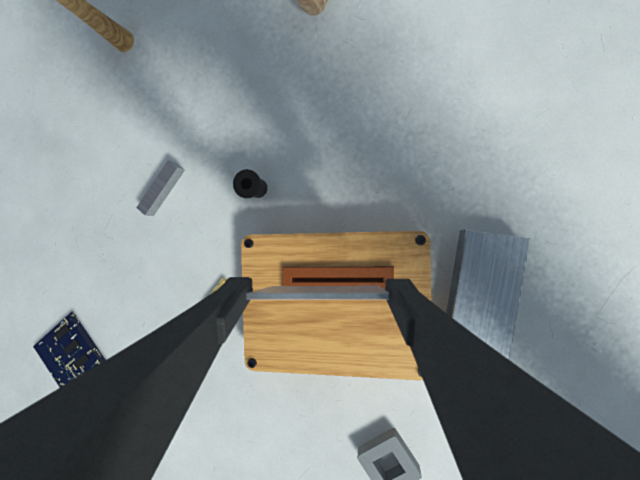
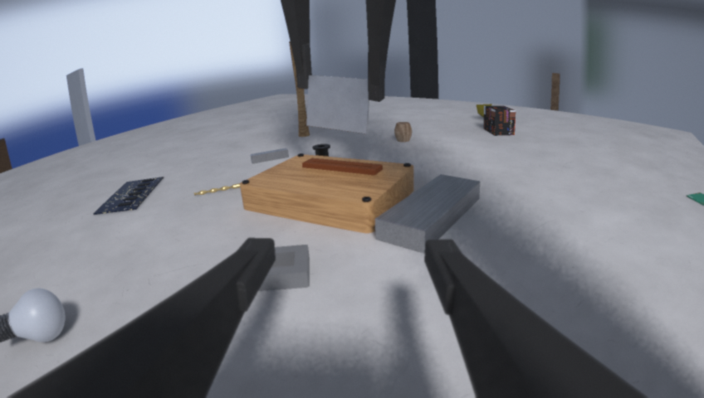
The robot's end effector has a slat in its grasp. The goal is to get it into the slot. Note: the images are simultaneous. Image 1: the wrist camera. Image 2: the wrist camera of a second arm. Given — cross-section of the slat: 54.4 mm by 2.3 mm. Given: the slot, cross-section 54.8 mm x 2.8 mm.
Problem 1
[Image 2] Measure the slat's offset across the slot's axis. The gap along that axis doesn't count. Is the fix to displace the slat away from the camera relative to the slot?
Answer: No
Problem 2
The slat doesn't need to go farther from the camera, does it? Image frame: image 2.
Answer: No, it doesn't.
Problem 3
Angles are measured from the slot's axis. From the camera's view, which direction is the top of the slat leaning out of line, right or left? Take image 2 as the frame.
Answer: Right
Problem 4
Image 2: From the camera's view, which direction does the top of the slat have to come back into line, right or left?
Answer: Left
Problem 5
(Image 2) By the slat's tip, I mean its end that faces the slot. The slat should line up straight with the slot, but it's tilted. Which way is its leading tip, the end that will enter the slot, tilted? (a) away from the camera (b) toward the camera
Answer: b
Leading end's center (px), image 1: (324, 288)
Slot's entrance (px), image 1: (336, 279)
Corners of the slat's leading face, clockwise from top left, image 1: (272, 286), (378, 285), (379, 290), (272, 290)
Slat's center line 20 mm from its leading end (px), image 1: (321, 291)
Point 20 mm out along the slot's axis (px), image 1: (331, 285)
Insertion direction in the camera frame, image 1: [0.18, -0.02, 0.98]
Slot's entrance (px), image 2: (340, 163)
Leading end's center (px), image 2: (335, 129)
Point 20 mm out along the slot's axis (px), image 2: (339, 139)
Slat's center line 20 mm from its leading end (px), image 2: (337, 104)
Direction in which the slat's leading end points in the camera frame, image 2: [-0.06, 0.94, 0.32]
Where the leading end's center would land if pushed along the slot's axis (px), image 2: (338, 163)
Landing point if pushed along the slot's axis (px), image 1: (332, 280)
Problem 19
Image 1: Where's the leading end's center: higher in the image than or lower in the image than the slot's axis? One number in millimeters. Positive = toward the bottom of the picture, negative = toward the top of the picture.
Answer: +0.2
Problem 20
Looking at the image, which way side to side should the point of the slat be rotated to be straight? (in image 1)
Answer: Right
